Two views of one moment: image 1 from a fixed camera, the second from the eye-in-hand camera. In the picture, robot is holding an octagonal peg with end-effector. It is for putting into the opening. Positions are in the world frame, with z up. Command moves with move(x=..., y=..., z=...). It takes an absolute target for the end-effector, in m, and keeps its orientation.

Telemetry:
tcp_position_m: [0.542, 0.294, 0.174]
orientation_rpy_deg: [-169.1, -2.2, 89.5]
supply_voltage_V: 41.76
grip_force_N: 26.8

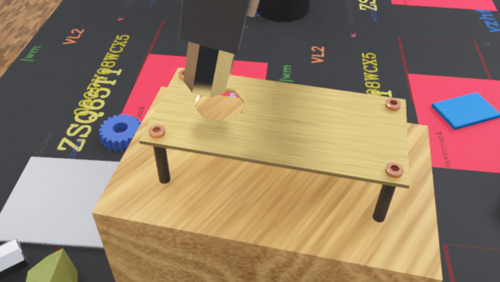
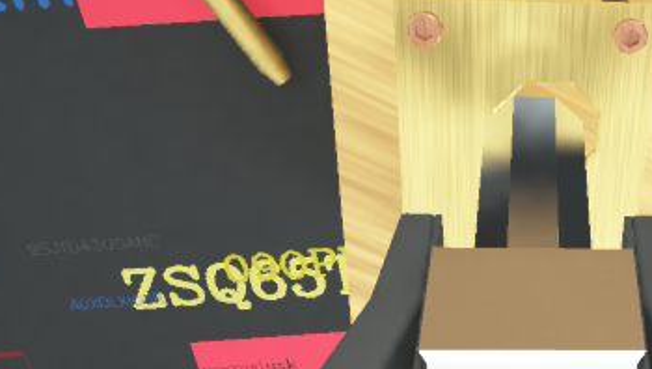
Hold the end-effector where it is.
move(x=0.542, y=0.294, z=0.174)
